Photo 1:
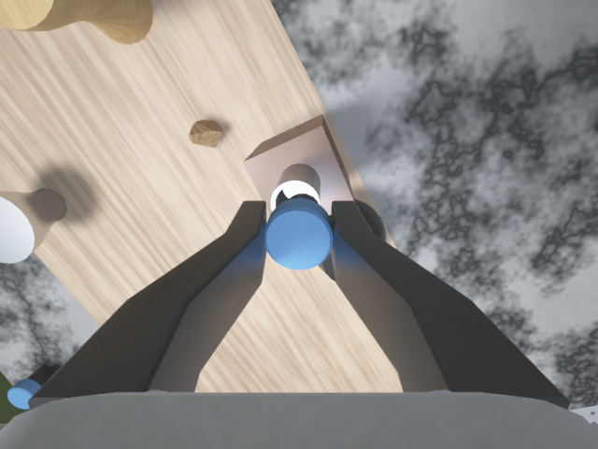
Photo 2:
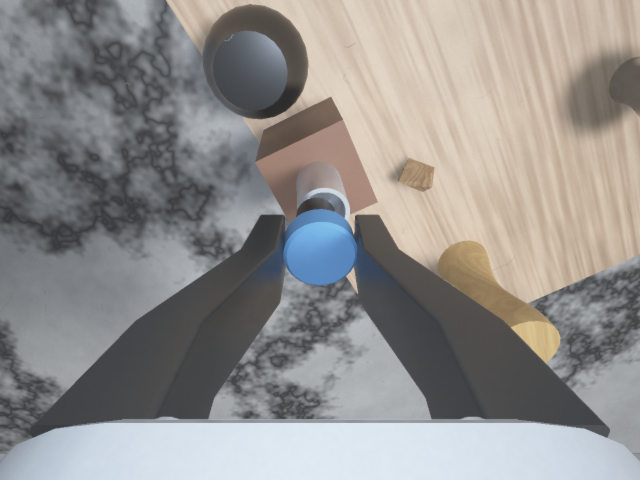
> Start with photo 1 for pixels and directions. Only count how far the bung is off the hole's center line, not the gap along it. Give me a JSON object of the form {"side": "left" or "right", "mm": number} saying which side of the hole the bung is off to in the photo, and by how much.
{"side": "right", "mm": 3.3}
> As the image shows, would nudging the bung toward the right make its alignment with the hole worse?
Yes
